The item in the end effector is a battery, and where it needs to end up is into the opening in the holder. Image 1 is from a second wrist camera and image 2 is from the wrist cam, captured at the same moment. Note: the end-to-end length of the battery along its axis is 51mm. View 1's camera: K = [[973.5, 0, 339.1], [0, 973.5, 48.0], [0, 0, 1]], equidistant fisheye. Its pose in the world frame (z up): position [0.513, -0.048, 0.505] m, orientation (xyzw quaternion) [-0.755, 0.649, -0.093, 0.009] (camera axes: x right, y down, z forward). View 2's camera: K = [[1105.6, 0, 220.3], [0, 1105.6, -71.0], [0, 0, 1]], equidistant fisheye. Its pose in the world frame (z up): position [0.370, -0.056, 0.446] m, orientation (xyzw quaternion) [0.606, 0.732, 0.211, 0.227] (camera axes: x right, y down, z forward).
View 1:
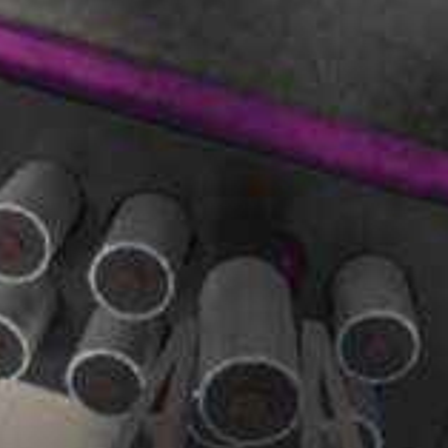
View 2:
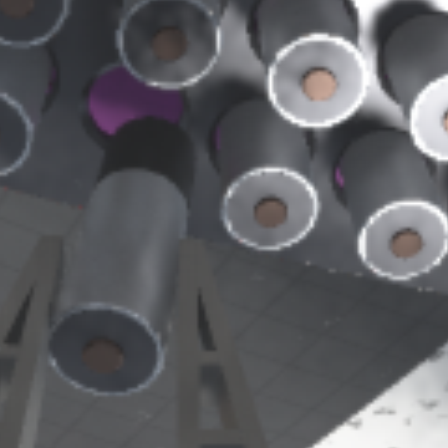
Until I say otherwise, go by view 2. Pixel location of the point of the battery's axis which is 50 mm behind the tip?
[103, 352]
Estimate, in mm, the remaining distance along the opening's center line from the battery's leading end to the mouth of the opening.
6.2 mm
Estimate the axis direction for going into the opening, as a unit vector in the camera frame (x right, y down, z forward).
[-0.03, -0.29, 0.96]
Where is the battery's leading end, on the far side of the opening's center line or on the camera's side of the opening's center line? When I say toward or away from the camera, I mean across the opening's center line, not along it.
far side
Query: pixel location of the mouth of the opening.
[134, 110]
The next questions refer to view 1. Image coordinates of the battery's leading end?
[242, 255]
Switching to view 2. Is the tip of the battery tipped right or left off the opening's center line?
right
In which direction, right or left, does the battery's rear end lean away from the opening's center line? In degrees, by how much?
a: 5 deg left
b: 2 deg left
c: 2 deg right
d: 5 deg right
a
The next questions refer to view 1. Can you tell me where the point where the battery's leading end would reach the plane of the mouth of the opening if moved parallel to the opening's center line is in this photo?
[244, 242]
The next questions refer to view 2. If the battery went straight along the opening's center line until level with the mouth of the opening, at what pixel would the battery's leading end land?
[153, 137]
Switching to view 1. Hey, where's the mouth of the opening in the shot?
[261, 265]
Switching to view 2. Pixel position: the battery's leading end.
[152, 155]
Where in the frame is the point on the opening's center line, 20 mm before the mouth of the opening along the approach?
[128, 170]
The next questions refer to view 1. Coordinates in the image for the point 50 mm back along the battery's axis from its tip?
[251, 403]
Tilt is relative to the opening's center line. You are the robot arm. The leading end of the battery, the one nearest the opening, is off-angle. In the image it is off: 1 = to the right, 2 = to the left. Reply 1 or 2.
2
